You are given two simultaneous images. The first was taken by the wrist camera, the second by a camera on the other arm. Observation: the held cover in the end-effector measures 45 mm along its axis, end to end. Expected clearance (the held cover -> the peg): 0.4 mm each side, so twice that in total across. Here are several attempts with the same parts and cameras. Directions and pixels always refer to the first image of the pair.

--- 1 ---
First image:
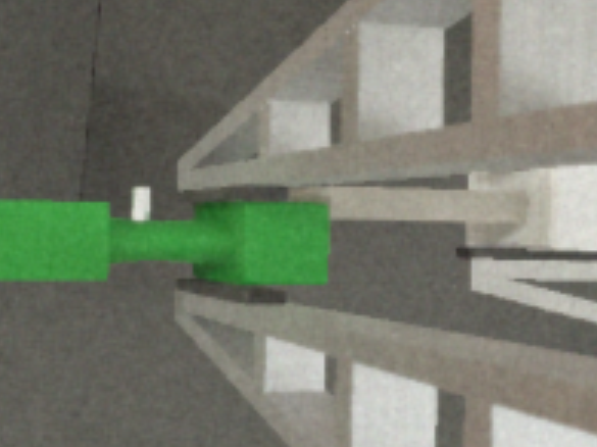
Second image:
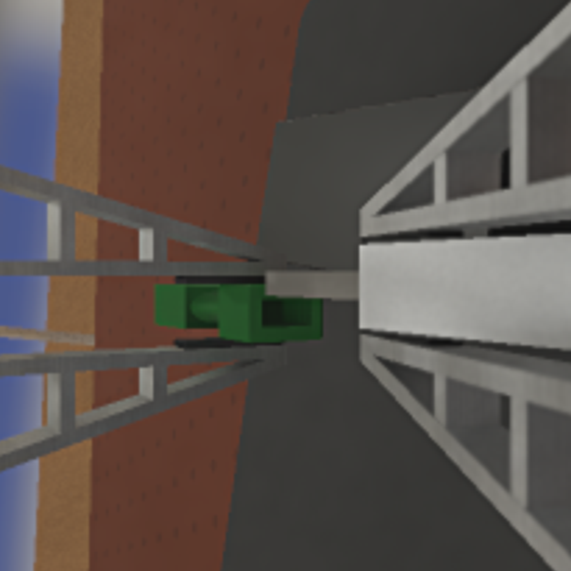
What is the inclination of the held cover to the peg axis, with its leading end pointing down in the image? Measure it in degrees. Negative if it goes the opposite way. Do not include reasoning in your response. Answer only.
0
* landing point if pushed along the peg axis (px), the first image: (301, 242)

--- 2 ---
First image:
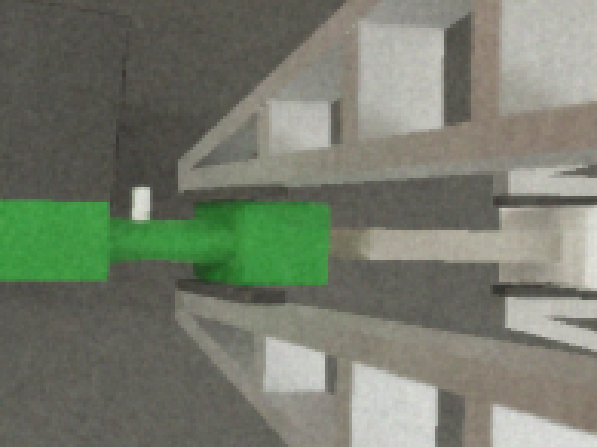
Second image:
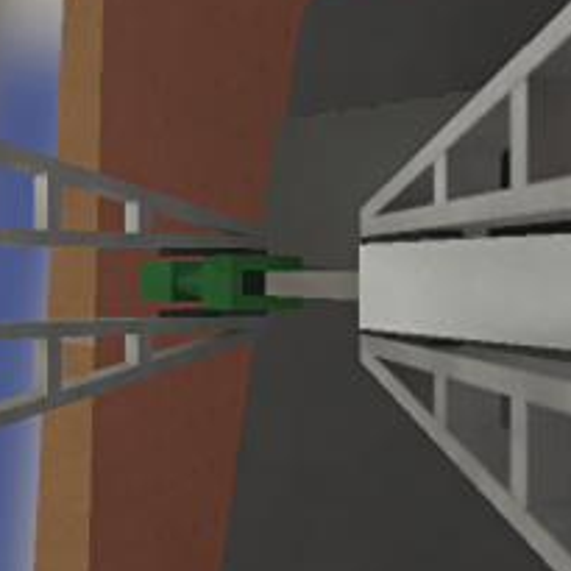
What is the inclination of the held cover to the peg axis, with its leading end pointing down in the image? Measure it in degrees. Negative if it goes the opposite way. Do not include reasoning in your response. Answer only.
0
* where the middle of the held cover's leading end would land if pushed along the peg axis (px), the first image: (343, 243)
